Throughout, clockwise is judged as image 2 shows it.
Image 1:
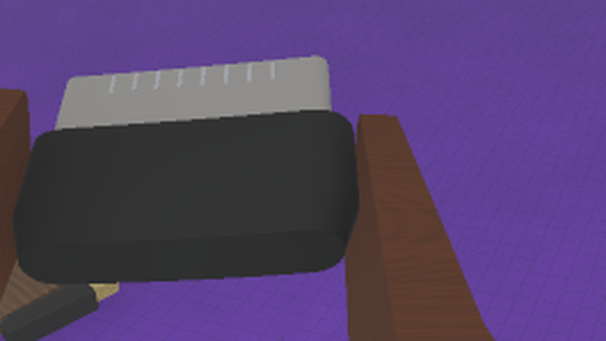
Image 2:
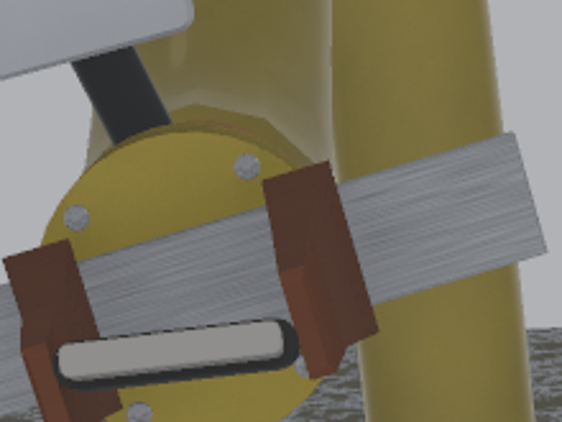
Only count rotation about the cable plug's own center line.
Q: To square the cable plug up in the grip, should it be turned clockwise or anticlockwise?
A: anticlockwise
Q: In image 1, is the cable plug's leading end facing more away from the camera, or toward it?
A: away
